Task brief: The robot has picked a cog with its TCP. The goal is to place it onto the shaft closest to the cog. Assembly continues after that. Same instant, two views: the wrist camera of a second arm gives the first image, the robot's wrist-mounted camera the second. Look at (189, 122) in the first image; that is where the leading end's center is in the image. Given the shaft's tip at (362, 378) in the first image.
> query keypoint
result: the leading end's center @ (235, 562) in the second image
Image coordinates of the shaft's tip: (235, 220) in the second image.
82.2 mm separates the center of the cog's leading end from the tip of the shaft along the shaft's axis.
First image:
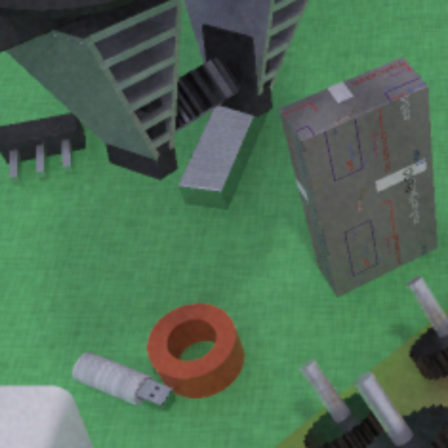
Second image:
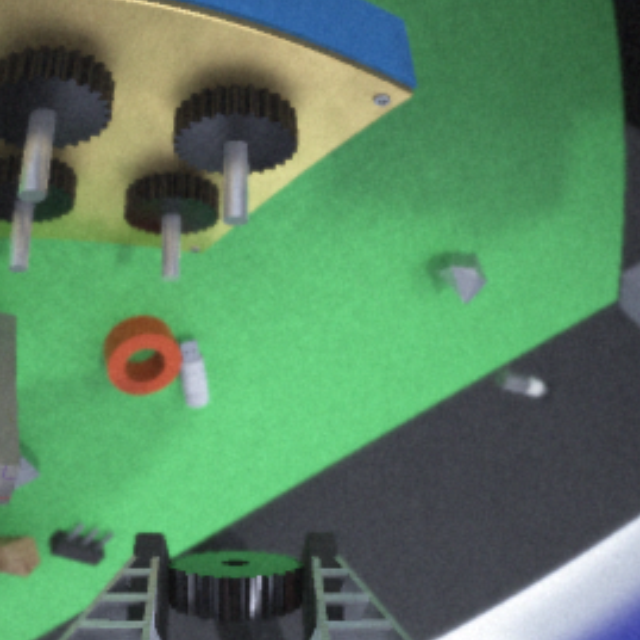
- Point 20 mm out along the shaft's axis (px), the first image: (323, 321)
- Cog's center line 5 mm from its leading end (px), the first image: (177, 105)
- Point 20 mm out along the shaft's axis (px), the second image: (235, 296)
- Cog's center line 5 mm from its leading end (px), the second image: (235, 583)
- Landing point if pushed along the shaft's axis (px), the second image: (235, 220)
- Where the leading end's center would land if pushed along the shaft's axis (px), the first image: (363, 378)
